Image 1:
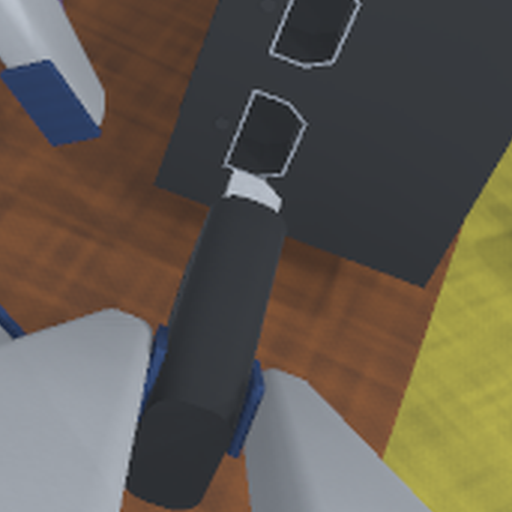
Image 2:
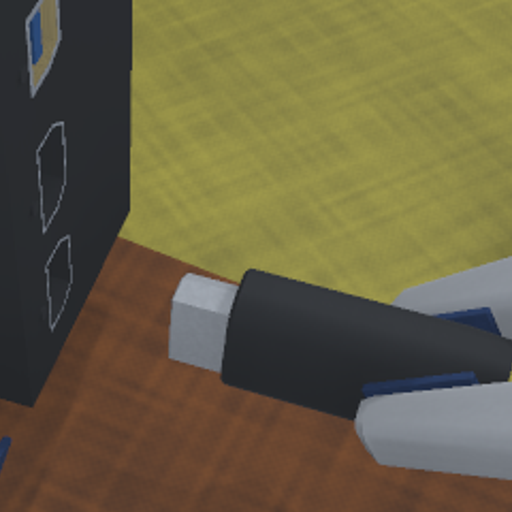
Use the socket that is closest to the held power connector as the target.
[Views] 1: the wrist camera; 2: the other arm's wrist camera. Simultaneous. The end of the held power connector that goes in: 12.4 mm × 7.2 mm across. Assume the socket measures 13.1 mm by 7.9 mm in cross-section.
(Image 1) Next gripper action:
It's lined up and straight, so guide it straight in.
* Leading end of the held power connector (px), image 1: (245, 213)
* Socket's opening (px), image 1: (266, 139)
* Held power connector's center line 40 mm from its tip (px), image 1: (184, 425)
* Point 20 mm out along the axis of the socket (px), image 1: (242, 222)
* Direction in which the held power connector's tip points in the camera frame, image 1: [0.20, -0.68, 0.71]
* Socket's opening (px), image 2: (59, 279)
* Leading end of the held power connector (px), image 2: (177, 311)
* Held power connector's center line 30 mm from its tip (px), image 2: (385, 368)
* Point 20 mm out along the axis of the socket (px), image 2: (191, 315)
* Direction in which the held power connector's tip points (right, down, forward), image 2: [-0.94, -0.29, 0.17]
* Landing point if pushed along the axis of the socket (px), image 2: (59, 279)
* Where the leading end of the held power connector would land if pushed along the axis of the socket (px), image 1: (266, 139)
